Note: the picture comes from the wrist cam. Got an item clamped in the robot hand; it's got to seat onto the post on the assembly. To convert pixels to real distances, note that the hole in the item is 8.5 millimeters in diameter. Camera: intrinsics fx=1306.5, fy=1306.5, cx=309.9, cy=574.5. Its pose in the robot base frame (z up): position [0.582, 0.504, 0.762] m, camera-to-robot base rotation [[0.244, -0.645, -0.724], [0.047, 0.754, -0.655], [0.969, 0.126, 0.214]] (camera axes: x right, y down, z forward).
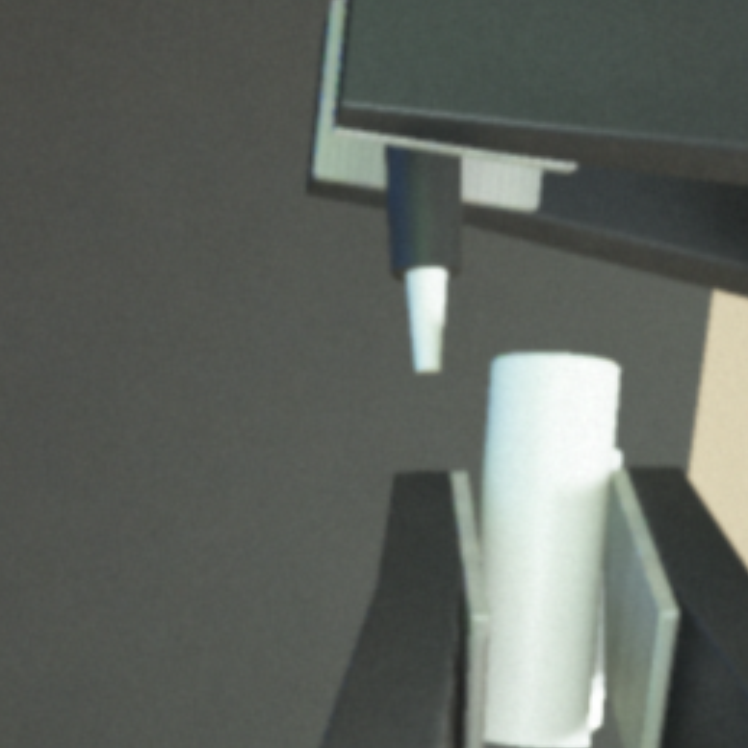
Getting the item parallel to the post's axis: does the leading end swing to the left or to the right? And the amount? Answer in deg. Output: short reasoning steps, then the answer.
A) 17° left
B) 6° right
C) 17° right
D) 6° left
Leading end at (555, 363)
30 mm back along its center line: (530, 676)
If it were straight, that would be at (562, 677)
The difference has a component of 31.6 px to the left
At about 10.64 px/mm, that's 31.6 / 10.64 = 3.0 mm
Its rear end leans asin(3.0 / 30) = 6° that way, so its leading end points to the right
So: D
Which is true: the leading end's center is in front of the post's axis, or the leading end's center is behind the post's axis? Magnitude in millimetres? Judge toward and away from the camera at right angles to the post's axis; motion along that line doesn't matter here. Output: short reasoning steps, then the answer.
Leading end at (555, 363), post at (427, 370)
Gap along the axis ≈ 0.7 mm
Pushed straight on, it lands at (555, 355)
Its miss has a component of 9.4 px toward the viewer
Scale that way ≈ 1.91 px/mm
Offset = 9.4 / 1.91 = 4.9 mm
So: in front, 4.9 mm
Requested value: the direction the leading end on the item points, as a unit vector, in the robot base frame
[0.67, -0.74, -0.05]
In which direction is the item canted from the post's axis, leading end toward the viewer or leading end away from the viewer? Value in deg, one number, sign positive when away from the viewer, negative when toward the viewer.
-2
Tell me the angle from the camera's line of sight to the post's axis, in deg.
80°
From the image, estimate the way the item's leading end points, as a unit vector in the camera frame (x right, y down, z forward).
[0.08, -1.00, -0.01]
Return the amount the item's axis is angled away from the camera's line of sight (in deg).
81°
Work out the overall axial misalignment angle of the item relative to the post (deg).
6°
